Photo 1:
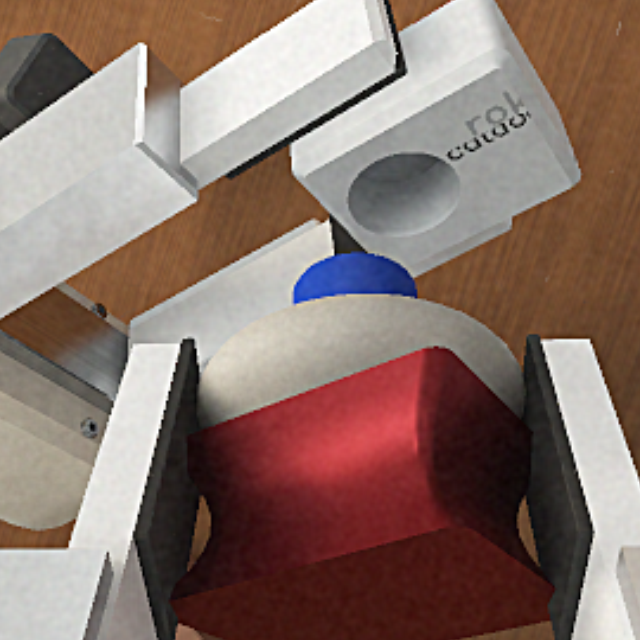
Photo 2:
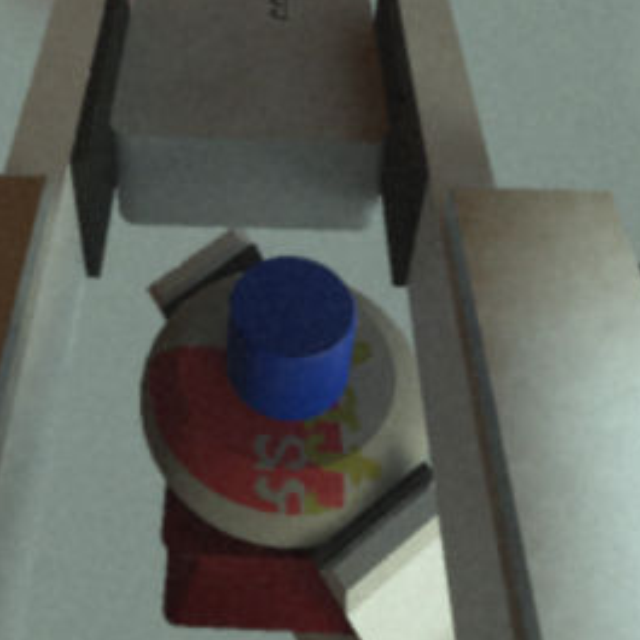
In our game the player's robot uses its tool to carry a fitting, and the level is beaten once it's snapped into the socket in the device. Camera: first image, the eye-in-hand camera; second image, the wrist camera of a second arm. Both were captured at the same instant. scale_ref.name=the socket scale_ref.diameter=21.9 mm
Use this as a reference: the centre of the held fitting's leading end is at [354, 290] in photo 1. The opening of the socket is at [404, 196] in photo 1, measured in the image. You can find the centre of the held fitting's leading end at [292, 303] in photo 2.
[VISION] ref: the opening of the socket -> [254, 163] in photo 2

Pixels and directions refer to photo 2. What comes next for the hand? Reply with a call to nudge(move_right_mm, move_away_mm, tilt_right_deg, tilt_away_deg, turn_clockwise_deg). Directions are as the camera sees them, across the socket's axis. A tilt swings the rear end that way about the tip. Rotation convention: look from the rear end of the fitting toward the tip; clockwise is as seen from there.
nudge(-7.3, 9.4, 1, 4, 0)
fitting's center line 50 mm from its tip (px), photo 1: [369, 567]
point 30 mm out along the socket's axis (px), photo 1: [427, 317]
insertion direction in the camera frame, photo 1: [-0.09, -0.78, 0.61]
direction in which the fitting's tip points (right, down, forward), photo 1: [-0.03, -0.82, 0.57]
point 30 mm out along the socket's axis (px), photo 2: [251, 278]
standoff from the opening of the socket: 23 mm
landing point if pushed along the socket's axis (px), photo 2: [299, 212]
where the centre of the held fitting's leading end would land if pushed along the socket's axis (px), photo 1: [342, 198]
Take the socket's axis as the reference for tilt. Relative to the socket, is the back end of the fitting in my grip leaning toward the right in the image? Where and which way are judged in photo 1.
No
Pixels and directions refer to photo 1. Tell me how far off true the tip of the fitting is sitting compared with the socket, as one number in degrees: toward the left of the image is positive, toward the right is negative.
-3.5°
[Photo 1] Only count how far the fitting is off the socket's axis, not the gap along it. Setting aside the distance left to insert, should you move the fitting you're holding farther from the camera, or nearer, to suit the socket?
Farther
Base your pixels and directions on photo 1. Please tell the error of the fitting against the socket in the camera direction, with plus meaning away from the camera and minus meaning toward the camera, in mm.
-2 mm
